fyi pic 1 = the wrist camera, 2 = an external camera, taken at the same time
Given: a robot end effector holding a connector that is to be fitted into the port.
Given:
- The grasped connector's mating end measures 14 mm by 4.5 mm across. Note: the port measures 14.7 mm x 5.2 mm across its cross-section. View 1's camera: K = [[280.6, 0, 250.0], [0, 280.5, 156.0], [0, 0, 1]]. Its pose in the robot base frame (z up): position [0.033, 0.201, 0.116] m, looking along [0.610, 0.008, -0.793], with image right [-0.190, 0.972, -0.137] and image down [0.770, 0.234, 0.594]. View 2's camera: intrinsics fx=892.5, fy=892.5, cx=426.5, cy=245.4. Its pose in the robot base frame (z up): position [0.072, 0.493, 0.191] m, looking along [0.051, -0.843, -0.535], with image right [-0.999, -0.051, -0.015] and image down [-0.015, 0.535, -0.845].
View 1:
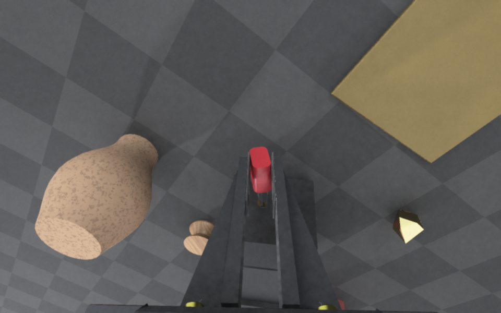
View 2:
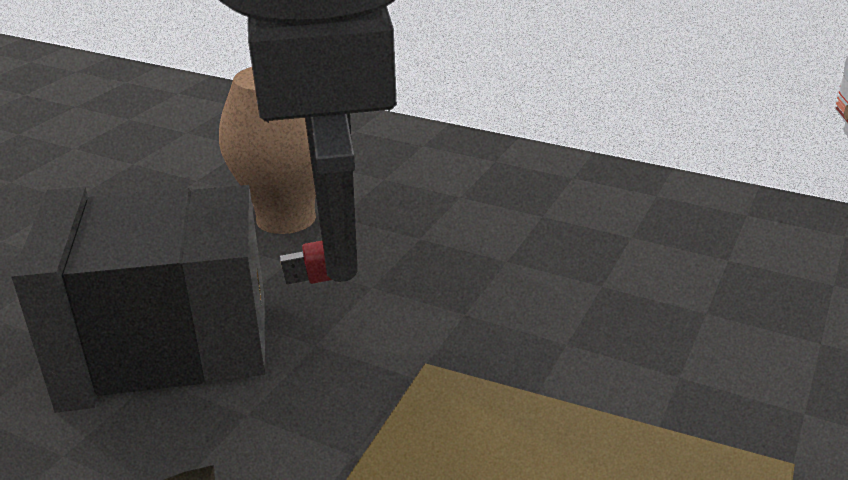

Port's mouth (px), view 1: (262, 197)
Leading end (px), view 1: (261, 193)
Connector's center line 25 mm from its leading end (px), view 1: (260, 160)
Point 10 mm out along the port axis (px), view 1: (262, 185)
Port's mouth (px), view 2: (258, 284)
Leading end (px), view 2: (282, 268)
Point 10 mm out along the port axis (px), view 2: (285, 281)
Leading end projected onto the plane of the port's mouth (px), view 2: (257, 271)
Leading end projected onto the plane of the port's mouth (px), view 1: (261, 204)
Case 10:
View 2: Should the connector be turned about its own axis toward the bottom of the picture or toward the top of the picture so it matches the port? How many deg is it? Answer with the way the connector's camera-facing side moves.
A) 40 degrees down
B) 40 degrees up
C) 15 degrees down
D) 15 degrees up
D
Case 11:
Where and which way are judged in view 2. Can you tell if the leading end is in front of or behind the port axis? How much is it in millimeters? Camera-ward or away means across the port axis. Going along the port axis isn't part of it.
In front, 3.1 mm
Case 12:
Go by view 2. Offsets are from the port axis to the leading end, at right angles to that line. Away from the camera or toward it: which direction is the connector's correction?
Away from the camera.
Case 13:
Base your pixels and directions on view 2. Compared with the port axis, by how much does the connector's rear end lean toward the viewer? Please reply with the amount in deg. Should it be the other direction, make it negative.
+2
